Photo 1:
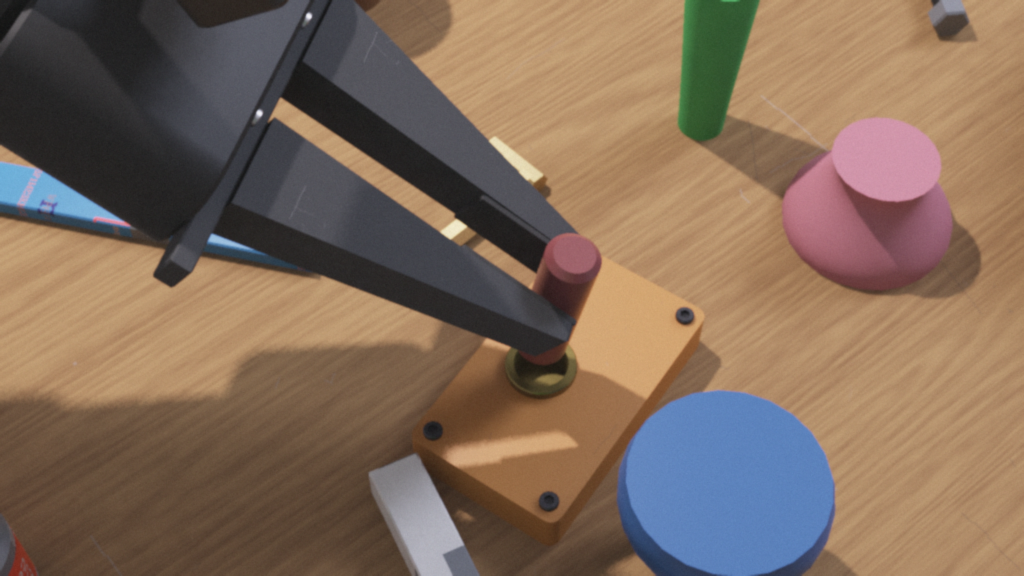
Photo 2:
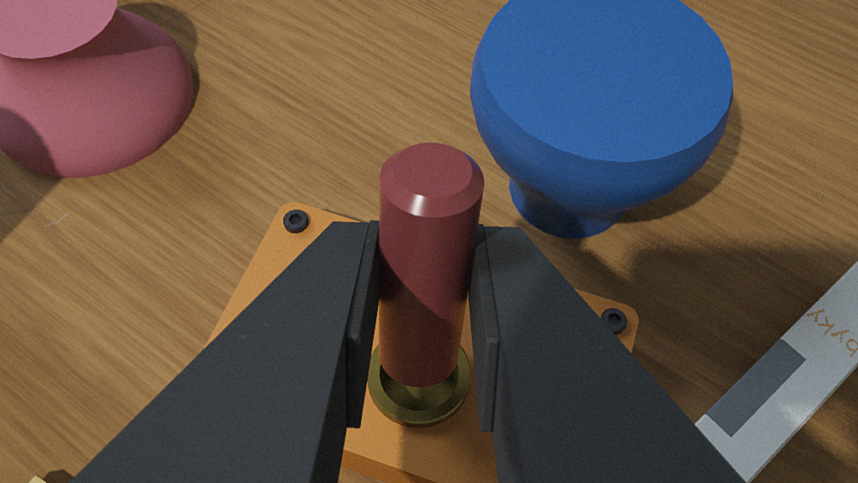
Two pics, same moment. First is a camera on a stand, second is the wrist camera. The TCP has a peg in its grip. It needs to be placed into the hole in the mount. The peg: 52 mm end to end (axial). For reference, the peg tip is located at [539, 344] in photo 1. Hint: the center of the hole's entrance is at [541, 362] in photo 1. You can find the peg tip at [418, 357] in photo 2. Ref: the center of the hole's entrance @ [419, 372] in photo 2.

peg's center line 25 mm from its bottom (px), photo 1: [555, 303]
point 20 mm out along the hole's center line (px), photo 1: [542, 326]
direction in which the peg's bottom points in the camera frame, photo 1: [-0.16, 0.49, 0.85]
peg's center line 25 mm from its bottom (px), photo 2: [424, 280]
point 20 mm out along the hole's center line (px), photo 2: [419, 333]
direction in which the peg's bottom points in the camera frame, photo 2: [-0.06, 0.65, 0.76]
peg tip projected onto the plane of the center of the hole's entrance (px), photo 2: [418, 375]
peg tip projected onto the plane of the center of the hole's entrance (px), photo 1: [539, 361]

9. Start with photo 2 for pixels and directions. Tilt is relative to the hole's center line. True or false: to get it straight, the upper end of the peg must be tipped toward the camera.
True

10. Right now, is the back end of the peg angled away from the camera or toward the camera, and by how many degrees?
Away from the camera, 10 degrees

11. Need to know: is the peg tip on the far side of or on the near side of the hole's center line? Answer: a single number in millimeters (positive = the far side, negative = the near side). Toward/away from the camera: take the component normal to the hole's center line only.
-0.7

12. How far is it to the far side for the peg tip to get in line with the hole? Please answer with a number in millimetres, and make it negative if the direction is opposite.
0.7

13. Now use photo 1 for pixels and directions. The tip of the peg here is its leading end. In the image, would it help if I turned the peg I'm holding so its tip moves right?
Yes

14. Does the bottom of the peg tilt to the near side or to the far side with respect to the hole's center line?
far side

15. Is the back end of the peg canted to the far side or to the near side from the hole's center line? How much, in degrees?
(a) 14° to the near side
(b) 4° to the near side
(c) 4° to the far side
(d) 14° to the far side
b

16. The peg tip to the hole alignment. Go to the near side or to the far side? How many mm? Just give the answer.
0.4 mm to the near side
